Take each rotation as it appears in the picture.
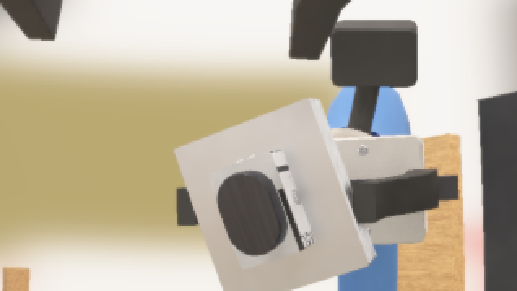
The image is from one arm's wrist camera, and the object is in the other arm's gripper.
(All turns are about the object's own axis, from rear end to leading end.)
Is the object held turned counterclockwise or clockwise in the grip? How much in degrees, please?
18 degrees counterclockwise
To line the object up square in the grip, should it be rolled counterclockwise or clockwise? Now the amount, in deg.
18 degrees clockwise
